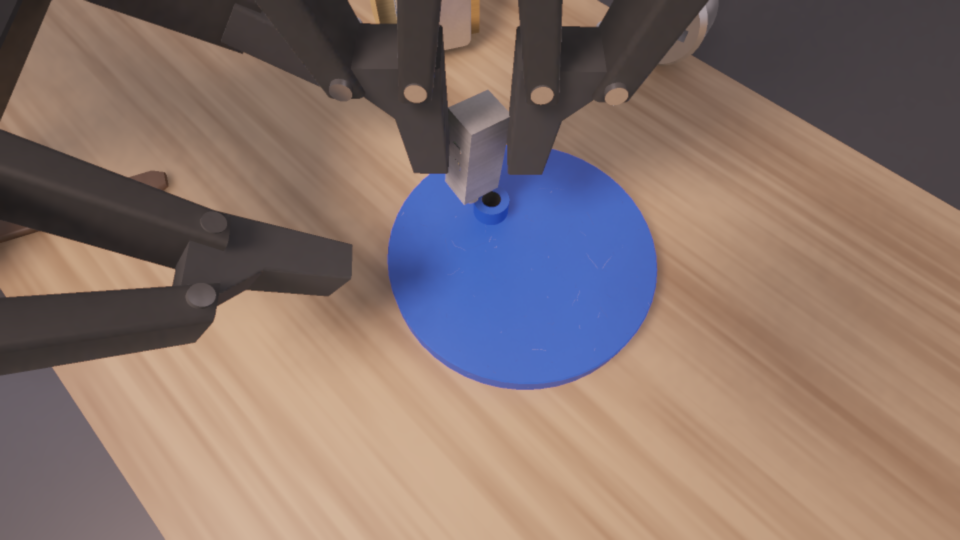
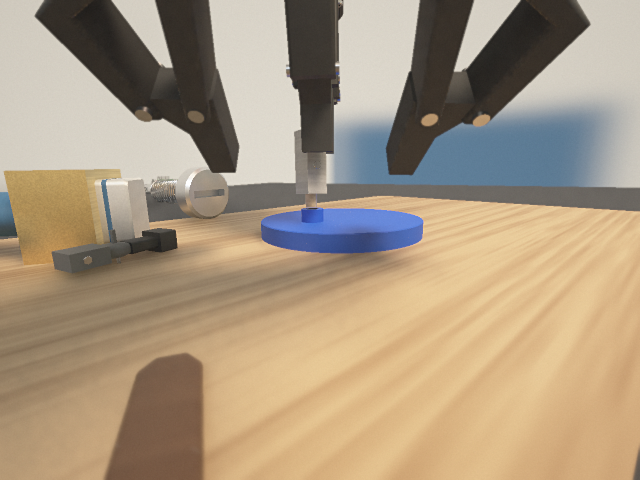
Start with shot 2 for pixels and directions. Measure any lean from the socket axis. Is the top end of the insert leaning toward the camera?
No

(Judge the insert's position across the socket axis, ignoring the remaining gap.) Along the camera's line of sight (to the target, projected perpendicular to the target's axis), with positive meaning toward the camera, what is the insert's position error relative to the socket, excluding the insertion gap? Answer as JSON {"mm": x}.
{"mm": 6.9}
